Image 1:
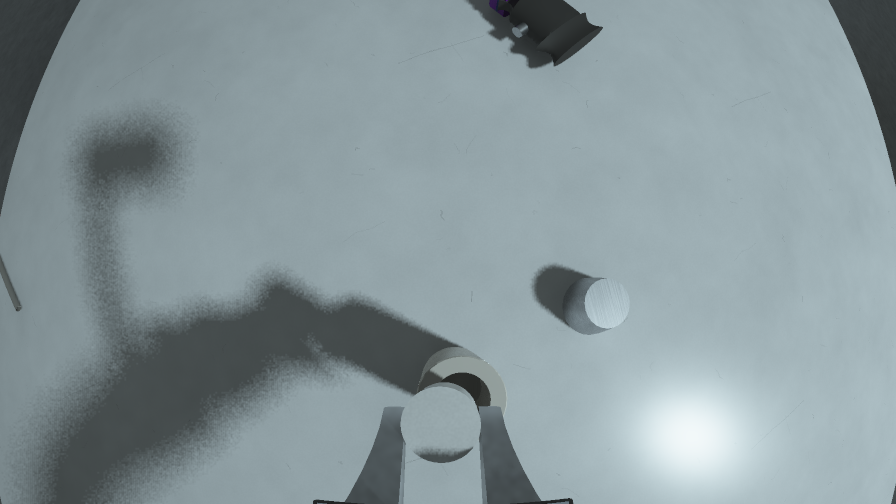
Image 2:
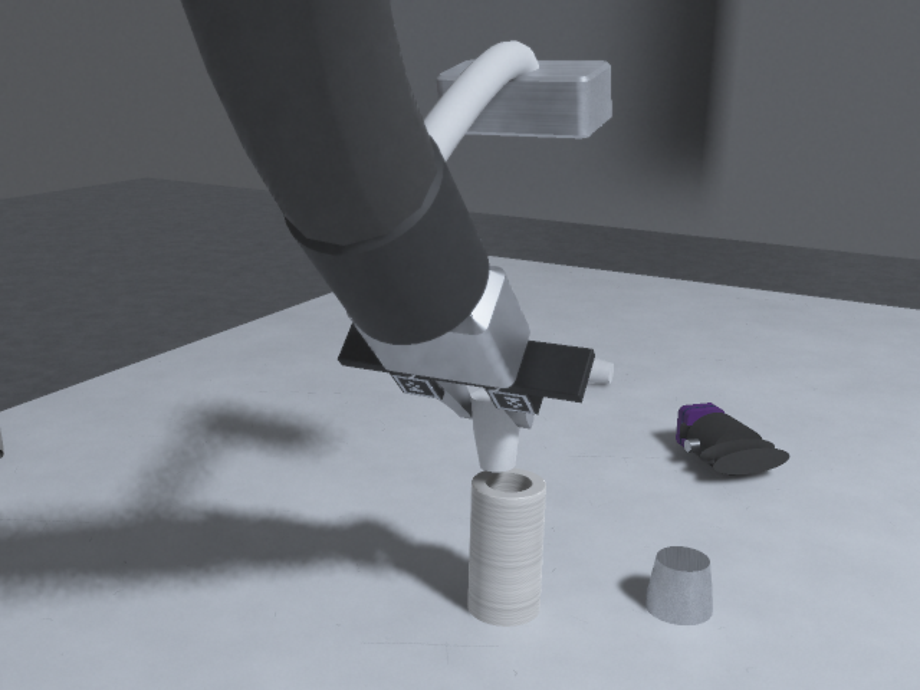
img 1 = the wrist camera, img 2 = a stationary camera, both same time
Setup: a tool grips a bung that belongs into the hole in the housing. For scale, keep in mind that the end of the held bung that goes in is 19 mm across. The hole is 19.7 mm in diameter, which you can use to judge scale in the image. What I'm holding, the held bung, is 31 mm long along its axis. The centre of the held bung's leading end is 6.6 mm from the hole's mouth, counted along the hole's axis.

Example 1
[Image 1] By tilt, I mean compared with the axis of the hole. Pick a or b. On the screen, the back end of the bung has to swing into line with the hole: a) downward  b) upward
a
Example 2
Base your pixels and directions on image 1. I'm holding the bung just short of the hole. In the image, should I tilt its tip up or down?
Up
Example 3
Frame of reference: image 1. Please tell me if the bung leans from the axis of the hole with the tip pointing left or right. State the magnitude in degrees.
Right, 5°
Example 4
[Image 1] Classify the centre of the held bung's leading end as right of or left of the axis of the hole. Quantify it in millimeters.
Left, 5.1 mm
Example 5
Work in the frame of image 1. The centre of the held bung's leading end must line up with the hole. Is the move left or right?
Right
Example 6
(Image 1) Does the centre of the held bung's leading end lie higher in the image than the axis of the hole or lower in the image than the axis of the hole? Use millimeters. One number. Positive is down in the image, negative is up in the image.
0.5
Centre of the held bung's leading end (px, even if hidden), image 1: (447,405)
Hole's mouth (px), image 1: (461,400)
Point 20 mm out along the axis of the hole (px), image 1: (466,412)
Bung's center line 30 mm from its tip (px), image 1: (440,425)
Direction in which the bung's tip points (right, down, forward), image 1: [0.06, 0.21, 0.98]
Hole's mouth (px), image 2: (508,482)
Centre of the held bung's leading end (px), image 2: (497,465)
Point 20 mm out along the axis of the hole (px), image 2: (510,437)
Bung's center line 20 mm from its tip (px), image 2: (496,419)
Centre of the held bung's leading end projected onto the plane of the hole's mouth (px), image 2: (496,480)
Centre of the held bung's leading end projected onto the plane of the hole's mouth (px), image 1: (446,402)
